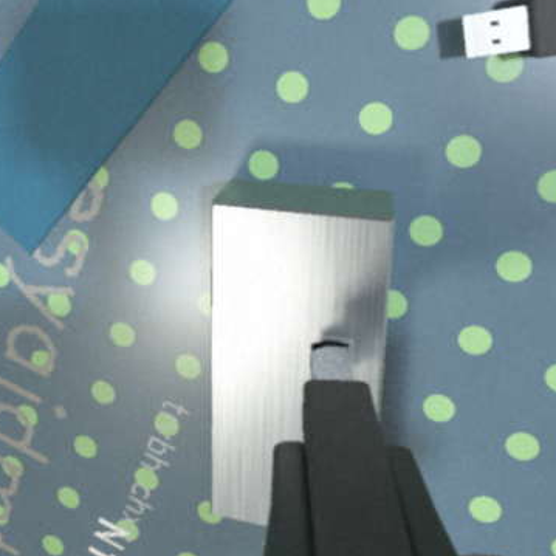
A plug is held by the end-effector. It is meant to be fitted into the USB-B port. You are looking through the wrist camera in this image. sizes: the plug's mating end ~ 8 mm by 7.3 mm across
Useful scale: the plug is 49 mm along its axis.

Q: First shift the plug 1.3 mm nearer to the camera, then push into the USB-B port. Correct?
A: No. That move goes the wrong way. Tilt the plug's back end 11° to the left and 5° nearer to the camera, pivoting on its tip. Move the plug 1.3 mm further from the camera. Then guide it straight in.

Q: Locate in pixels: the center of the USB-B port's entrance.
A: (328, 359)

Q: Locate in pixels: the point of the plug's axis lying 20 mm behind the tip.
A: (340, 439)

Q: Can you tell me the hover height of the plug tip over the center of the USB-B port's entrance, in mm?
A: 3.5

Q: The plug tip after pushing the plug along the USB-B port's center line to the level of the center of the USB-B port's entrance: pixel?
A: (329, 353)

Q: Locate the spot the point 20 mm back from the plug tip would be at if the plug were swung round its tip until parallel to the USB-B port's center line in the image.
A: (319, 427)
